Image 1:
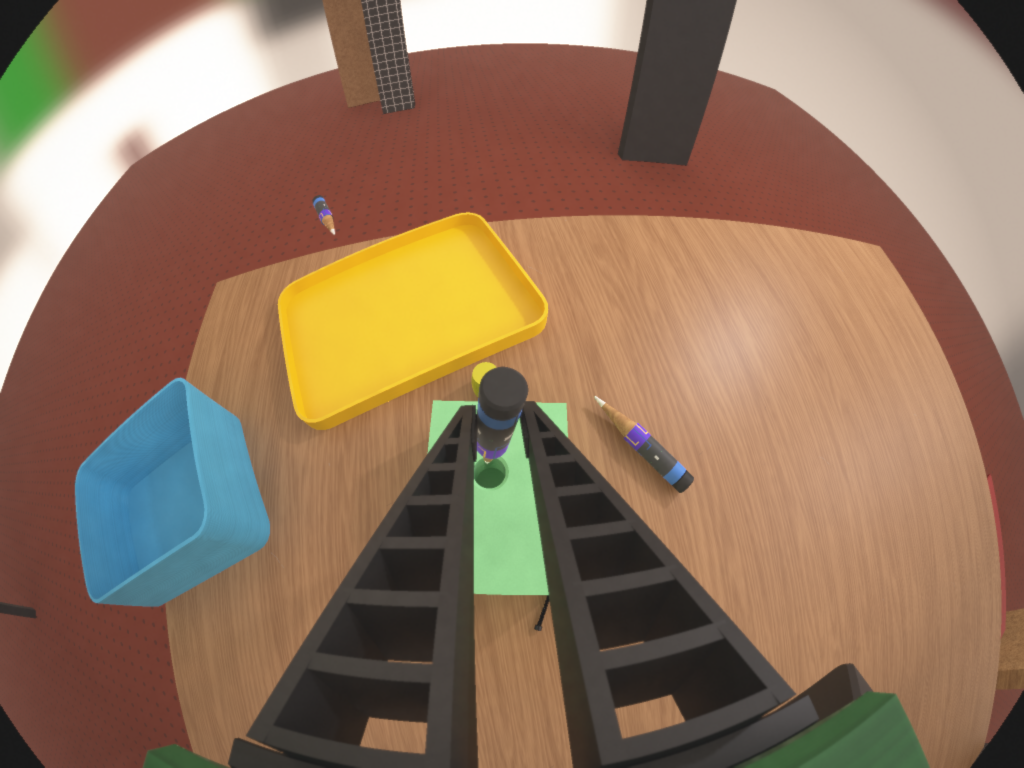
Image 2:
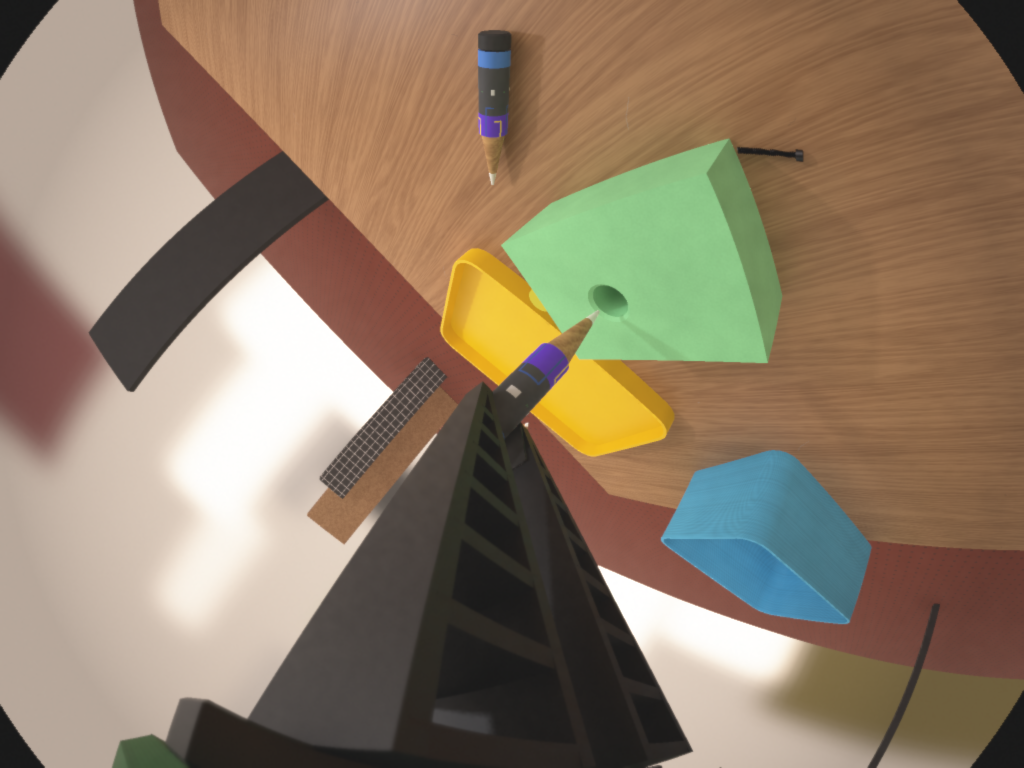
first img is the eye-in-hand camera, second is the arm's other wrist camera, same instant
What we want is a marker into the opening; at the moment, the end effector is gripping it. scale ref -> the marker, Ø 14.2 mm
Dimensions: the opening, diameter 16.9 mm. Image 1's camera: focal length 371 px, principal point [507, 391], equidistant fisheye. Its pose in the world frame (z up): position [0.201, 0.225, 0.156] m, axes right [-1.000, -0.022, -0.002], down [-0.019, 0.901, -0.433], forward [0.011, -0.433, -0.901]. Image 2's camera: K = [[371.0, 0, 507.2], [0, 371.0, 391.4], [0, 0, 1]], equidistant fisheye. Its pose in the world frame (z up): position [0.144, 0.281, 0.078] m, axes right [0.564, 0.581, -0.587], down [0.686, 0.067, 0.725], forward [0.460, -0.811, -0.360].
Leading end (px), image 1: [487, 462]
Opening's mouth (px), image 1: [489, 471]
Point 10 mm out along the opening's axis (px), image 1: [488, 467]
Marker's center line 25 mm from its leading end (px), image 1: [490, 448]
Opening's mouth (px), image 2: [608, 303]
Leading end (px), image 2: [598, 311]
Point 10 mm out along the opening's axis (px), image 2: [597, 318]
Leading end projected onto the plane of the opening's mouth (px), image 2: [602, 306]
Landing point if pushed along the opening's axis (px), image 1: [487, 463]
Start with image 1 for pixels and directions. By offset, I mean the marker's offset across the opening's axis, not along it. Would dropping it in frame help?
Yes
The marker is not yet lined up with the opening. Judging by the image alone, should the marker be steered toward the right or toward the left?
Toward the right
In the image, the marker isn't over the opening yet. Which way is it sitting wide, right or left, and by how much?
Left, 0.9 mm
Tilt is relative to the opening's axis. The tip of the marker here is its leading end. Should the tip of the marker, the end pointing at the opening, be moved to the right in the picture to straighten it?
Yes
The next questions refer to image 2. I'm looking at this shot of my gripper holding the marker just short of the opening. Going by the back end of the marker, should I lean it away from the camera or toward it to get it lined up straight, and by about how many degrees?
Away from the camera, 3.9°
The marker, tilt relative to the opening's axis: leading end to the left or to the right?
Right
